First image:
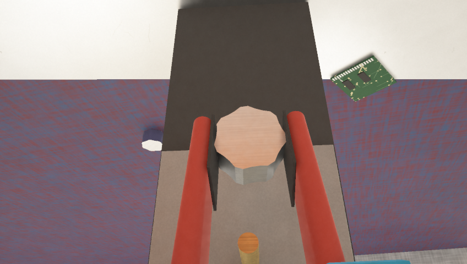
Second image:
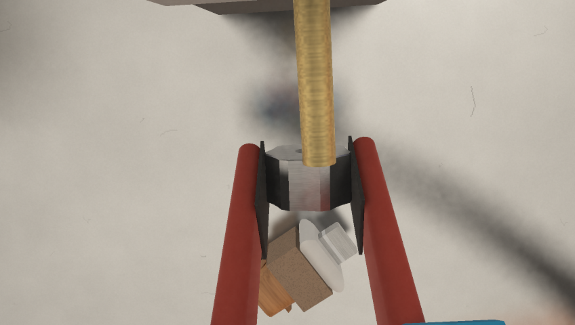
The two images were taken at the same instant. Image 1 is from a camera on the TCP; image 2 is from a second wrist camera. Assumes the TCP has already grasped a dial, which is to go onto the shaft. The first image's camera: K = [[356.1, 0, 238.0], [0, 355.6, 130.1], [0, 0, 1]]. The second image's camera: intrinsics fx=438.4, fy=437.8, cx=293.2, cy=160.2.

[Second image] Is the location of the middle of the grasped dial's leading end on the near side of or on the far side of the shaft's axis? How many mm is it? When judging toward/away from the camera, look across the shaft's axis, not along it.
Far side, 29 mm
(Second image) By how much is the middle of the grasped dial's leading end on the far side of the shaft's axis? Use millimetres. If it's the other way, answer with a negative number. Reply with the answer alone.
29
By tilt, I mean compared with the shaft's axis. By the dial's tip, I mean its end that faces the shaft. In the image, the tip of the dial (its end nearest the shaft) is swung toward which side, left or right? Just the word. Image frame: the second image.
right
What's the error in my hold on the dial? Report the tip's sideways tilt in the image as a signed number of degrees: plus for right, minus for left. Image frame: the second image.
2°
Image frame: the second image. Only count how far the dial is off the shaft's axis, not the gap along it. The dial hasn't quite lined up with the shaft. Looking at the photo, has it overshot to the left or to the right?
It has overshot to the left.
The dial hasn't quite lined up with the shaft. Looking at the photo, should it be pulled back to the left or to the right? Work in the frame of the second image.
It should be pulled back to the right.
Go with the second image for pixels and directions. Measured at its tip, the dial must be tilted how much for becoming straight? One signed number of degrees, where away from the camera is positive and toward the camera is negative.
-2°
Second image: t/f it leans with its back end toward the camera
true
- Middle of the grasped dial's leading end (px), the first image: (249, 154)
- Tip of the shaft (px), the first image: (248, 242)
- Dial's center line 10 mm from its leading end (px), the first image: (249, 140)
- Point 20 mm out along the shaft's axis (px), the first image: (245, 222)
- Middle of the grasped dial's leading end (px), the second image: (308, 150)
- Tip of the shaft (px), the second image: (319, 162)
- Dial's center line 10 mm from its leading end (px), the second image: (308, 187)
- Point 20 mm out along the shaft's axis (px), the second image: (323, 254)
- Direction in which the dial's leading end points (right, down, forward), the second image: [-0.03, -0.97, -0.22]
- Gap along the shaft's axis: 5 mm
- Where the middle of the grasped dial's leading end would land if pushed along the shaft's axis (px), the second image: (307, 133)
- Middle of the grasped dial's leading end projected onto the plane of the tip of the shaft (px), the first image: (249, 160)
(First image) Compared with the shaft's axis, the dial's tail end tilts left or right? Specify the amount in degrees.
Right, 2°
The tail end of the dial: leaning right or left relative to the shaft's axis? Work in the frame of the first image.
Right
